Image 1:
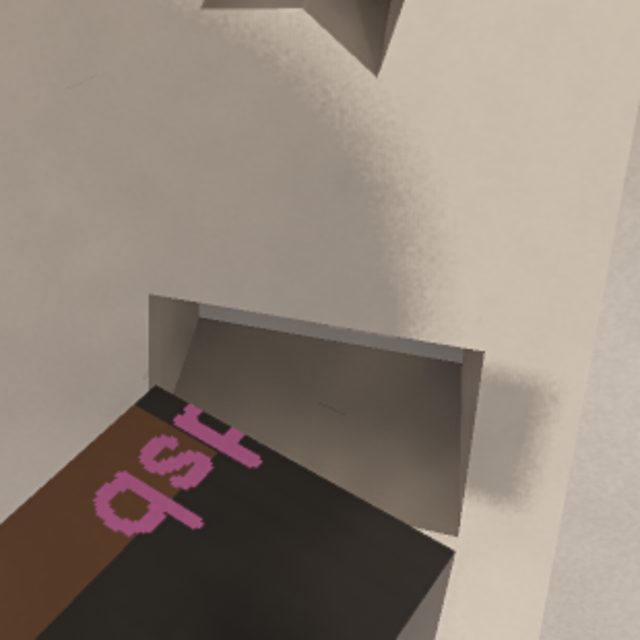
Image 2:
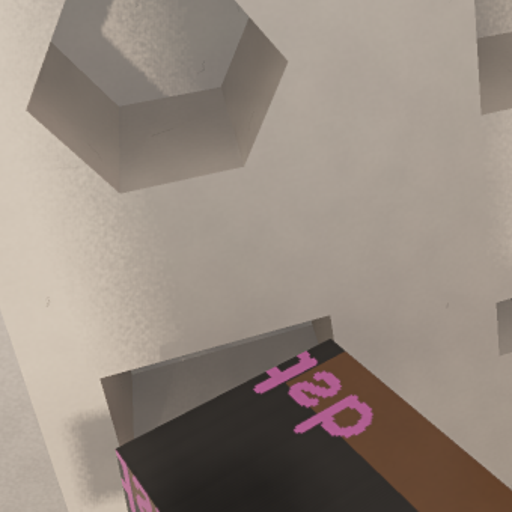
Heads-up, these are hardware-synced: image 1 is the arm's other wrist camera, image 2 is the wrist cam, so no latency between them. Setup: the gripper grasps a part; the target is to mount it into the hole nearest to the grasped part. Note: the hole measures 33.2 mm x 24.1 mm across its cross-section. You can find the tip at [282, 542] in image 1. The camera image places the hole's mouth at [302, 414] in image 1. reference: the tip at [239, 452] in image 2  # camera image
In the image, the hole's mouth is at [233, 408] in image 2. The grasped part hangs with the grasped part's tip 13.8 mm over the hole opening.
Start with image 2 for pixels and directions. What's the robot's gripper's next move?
Swing the part's rear end 21.4° to the left, pivoting on its tip. Turn it 3.6° anticlockwise, as seen from its rear end. Shift the part 4.5 mm further from the camera. Then push it straight in.
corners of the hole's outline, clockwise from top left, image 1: [148, 293], [484, 351], [458, 537], [148, 468]
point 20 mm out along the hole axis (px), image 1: [275, 555]
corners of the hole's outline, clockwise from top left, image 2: [99, 378], [330, 315], [348, 434], [135, 501]
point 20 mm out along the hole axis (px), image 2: [250, 511]
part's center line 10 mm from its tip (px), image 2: [277, 495]
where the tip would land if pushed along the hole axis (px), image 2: [227, 385]
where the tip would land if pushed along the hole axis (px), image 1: [300, 447]
